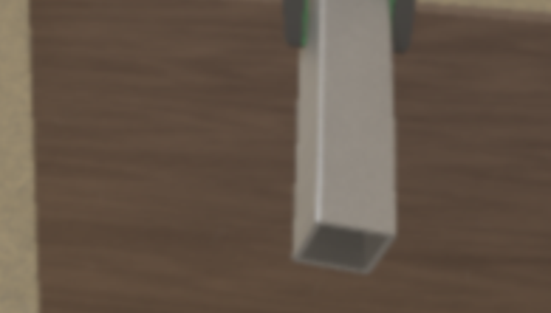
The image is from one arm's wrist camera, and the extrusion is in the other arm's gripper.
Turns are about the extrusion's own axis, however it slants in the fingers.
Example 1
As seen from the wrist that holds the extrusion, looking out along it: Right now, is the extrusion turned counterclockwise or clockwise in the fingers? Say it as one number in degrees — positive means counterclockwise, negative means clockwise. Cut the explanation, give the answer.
13.7
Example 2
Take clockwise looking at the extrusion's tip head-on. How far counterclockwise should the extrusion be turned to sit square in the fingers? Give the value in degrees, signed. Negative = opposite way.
13.7
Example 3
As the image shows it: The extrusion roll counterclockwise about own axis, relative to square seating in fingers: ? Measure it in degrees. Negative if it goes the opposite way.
-13.7
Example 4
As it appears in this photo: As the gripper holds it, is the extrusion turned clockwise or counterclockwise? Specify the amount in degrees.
Clockwise, 13.7°
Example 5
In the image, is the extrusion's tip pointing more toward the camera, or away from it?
Toward
